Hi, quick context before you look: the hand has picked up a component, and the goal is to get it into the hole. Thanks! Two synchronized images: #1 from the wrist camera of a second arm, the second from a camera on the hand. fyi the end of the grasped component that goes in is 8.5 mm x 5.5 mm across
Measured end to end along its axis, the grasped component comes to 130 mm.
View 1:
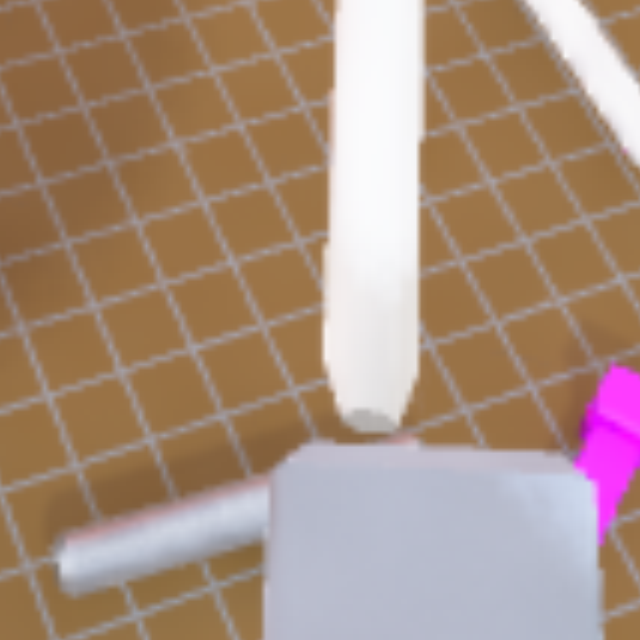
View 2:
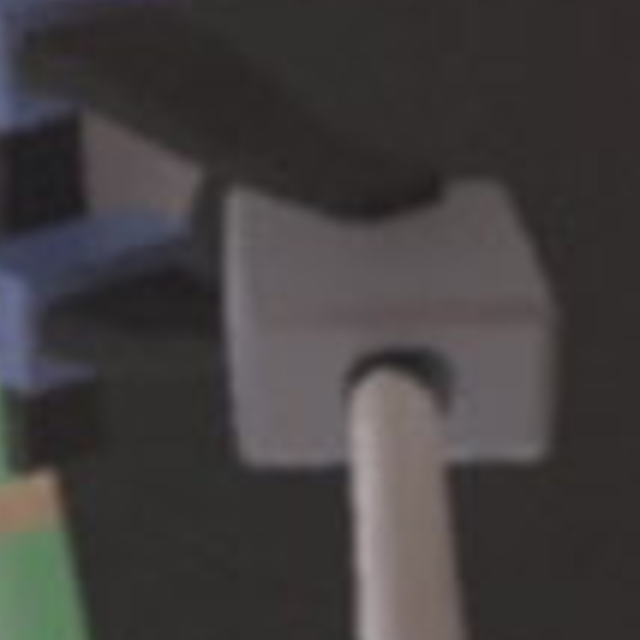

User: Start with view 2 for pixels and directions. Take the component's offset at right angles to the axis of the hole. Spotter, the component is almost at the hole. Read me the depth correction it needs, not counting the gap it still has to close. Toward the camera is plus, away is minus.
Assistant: -3.9 mm
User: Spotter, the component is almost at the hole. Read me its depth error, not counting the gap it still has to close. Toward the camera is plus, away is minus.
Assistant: +3.9 mm
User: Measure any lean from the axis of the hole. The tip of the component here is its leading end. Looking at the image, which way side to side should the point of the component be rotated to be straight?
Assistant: Left
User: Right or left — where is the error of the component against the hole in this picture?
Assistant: Left
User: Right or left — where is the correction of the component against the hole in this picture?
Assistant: Right
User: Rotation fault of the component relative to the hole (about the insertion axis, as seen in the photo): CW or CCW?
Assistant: CW
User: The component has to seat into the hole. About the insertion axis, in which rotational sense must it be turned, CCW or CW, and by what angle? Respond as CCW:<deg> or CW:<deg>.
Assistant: CCW:19
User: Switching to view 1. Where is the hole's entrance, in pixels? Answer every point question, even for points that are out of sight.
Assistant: (420, 532)
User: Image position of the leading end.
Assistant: (369, 421)
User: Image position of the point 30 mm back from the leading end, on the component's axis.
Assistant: (378, 38)
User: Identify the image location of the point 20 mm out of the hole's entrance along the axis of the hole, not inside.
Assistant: (422, 263)
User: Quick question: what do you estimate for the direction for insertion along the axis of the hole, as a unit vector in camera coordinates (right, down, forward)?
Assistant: [-0.07, 0.79, -0.60]
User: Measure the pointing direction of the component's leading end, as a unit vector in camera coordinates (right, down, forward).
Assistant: [-0.07, 0.84, -0.54]
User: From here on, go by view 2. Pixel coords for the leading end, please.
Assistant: (392, 387)
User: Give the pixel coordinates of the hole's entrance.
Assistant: (401, 387)
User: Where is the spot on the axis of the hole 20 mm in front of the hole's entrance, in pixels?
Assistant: (426, 481)
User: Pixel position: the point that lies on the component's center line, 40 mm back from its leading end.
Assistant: (410, 605)
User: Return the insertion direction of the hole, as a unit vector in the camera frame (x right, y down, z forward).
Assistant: [-0.07, -0.33, 0.94]
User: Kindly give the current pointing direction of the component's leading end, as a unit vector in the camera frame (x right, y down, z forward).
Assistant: [0.01, -0.33, 0.94]
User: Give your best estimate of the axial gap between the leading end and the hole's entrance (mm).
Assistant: 6.9 mm
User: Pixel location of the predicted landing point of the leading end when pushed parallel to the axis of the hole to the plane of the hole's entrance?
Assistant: (384, 357)
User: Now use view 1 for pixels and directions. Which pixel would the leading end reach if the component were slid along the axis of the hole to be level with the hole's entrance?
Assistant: (366, 520)
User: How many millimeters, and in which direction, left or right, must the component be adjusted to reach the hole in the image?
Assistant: 3.6 mm, right
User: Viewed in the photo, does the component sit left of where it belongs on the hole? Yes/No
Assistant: Yes
